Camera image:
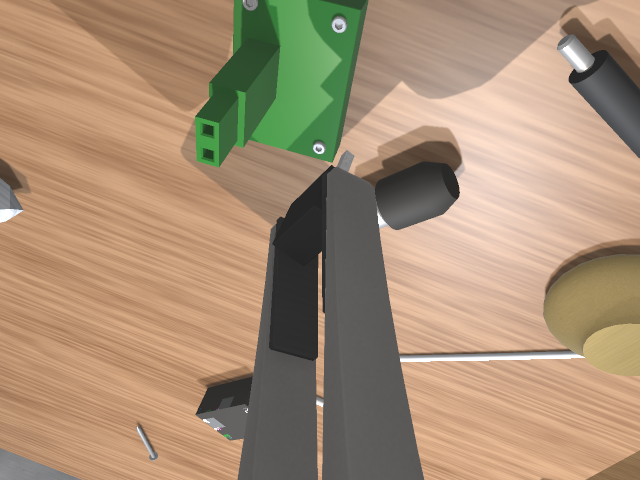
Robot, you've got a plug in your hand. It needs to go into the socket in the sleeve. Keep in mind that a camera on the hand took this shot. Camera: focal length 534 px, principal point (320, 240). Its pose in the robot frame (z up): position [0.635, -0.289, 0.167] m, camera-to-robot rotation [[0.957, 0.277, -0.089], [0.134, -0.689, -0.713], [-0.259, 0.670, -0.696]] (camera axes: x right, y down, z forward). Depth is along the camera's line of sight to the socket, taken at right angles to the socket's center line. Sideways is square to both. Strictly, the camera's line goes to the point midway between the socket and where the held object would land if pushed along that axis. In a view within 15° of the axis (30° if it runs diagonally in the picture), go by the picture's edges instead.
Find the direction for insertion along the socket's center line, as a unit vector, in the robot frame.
[0.00, 0.00, -1.00]
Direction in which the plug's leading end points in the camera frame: [0.26, -0.67, 0.70]
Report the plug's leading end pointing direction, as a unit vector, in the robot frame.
[0.00, 0.00, -1.00]
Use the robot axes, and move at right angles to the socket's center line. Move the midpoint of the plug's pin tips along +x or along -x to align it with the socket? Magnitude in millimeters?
-x, 36 mm
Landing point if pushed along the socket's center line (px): (340, 160)
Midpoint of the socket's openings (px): (207, 142)
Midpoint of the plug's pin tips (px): (338, 164)
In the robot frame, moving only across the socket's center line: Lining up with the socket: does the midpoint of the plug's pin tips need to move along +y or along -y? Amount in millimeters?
-y, 6 mm
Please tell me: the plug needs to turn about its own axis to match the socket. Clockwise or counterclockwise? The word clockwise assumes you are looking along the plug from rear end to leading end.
Counterclockwise
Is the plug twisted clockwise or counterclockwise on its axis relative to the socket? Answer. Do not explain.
Clockwise
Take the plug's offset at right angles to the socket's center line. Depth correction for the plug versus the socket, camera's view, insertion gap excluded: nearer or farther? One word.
farther
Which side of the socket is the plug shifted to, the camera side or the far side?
The camera side, 18 mm.
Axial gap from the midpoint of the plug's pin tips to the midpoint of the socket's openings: 2 mm
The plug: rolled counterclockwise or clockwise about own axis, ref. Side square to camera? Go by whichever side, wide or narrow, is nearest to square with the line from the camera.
Clockwise
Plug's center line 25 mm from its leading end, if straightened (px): (311, 230)
